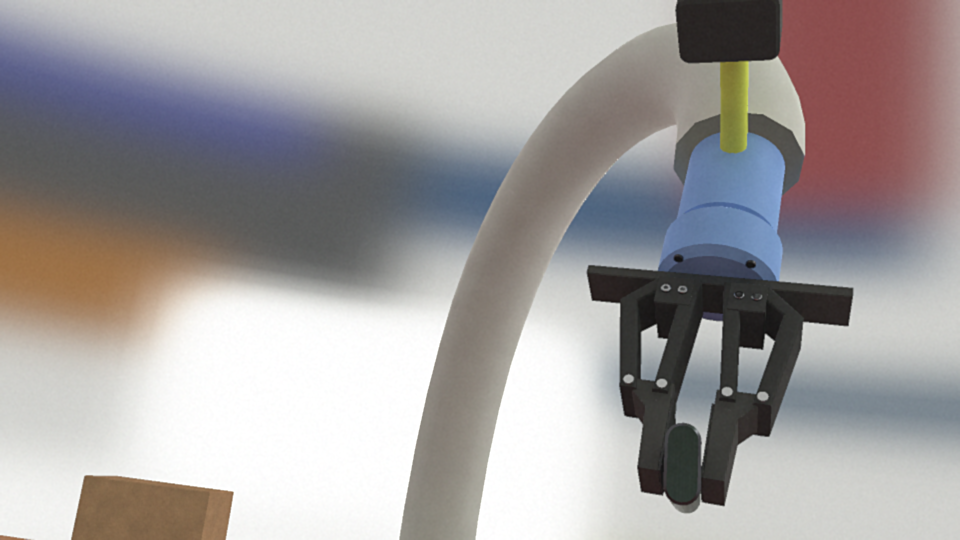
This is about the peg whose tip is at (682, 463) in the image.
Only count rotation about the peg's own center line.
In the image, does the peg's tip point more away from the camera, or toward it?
toward

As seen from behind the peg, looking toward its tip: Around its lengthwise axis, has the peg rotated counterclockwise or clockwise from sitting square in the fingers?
clockwise
